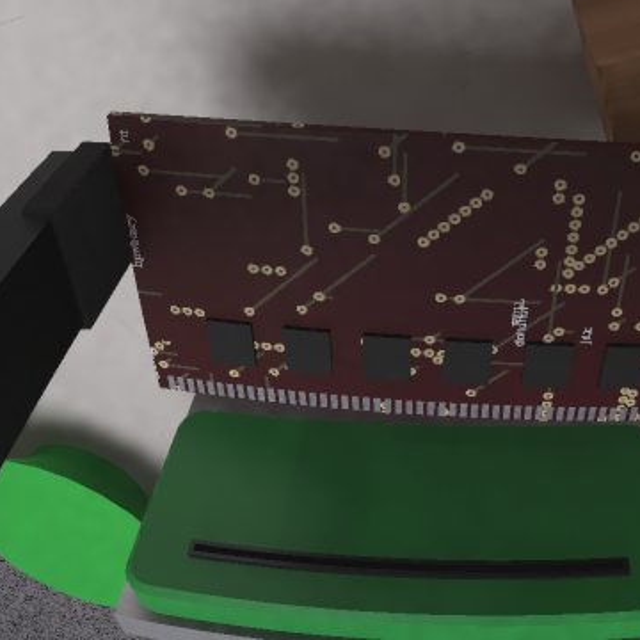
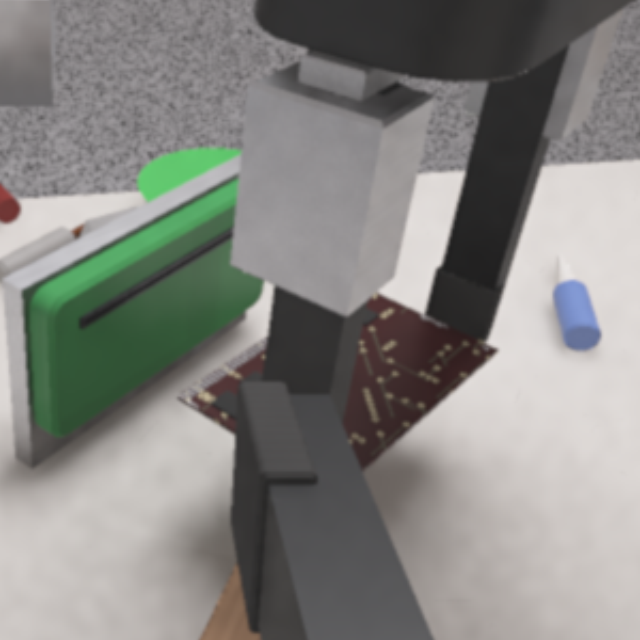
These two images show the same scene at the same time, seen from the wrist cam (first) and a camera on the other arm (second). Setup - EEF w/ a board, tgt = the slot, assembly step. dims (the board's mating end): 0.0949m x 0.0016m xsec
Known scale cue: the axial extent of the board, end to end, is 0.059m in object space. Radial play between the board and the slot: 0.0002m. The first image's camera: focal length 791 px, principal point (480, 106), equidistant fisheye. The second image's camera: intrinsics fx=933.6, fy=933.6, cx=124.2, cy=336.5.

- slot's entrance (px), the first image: (404, 566)
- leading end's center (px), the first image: (401, 411)
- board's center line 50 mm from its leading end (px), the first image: (404, 182)
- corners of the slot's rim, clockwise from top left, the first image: (203, 544), (614, 561), (615, 569), (201, 551)
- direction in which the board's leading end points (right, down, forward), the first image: [-0.06, 0.91, 0.41]
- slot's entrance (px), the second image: (177, 267)
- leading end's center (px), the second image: (271, 334)
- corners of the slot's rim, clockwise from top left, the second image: (89, 318), (252, 220), (252, 224), (89, 323)
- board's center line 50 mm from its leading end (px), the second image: (399, 403)
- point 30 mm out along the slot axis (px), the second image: (244, 299)
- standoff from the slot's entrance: 42.7 mm
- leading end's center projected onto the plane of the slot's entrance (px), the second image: (174, 286)
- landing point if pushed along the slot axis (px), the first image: (410, 538)

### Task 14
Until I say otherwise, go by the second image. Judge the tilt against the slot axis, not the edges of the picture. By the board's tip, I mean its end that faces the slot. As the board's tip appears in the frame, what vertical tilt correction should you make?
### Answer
Tip tilted down

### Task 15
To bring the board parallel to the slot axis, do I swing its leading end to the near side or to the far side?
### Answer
near side

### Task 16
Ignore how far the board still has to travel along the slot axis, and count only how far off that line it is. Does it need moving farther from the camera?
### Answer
No.

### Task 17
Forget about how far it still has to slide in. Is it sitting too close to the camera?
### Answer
No
